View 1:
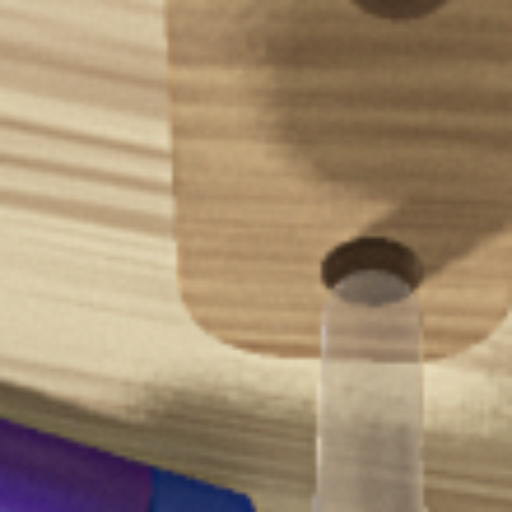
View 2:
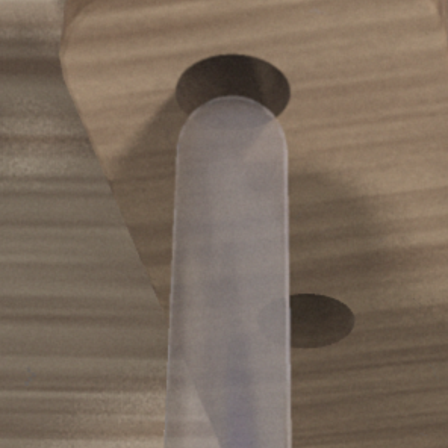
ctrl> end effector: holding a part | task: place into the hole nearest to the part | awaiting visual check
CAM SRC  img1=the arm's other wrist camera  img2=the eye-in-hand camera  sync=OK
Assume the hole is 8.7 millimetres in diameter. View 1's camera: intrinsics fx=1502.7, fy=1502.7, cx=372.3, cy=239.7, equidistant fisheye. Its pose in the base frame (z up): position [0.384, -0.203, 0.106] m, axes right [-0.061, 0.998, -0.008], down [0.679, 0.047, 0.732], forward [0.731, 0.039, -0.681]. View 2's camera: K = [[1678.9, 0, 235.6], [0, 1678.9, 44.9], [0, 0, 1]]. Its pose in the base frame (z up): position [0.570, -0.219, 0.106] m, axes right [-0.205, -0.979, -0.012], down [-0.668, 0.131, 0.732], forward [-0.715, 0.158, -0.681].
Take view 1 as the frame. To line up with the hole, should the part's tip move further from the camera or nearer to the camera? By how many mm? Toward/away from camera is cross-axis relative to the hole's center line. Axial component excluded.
further, 0.3 mm
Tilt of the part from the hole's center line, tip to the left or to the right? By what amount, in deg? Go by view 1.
0°
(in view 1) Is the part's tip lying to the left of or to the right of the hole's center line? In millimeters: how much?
right, 0.1 mm
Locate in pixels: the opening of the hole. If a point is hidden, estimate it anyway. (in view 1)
x=372, y=272
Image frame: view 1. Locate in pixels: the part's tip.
x=372, y=284
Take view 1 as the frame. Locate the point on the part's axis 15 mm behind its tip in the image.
x=370, y=432
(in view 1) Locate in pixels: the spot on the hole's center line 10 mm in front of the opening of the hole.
x=371, y=367
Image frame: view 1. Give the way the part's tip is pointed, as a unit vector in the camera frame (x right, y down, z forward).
[0.01, -0.73, 0.68]
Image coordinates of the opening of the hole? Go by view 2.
x=233, y=92
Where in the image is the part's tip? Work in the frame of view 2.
x=232, y=110
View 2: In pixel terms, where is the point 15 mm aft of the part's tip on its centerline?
x=230, y=276
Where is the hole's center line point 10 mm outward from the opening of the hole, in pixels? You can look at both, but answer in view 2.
x=231, y=198
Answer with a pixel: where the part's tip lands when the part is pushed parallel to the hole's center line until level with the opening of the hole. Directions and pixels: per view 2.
x=232, y=95
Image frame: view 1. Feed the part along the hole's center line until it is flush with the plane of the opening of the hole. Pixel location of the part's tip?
x=373, y=270
